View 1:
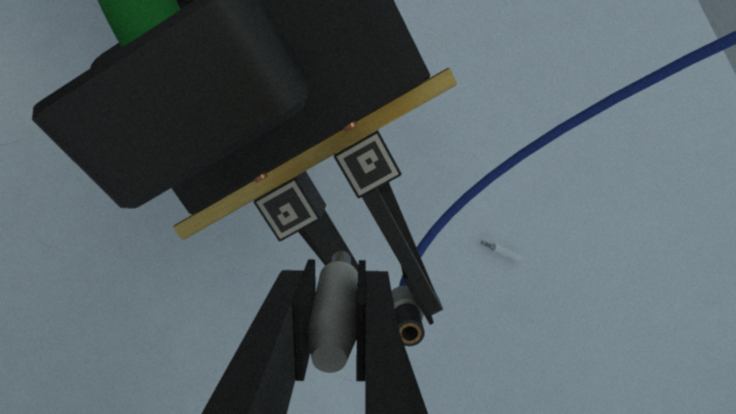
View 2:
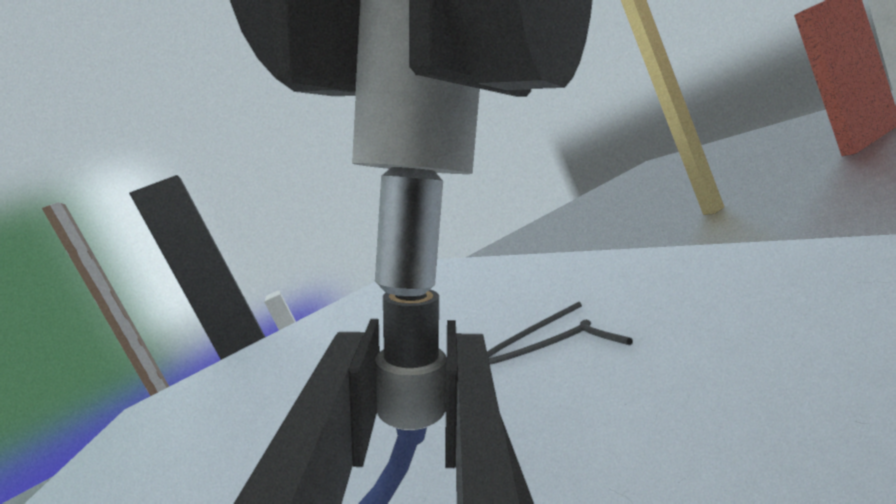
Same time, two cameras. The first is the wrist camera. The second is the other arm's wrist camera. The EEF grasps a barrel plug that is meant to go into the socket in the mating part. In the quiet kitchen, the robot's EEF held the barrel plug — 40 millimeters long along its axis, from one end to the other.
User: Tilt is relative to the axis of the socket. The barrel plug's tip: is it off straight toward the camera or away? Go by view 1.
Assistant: Toward, by 7°.
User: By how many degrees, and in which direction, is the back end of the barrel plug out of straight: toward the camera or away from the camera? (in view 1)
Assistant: 7°, away from the camera
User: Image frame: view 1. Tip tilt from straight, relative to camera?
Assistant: 7° toward the camera.
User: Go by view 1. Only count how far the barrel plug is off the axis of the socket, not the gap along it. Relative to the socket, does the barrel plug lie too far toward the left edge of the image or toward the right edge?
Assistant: It lies too far toward the left edge.
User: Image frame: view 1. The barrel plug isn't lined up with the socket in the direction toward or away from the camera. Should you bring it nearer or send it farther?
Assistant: Farther
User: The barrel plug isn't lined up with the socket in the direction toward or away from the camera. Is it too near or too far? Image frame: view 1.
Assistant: Too near
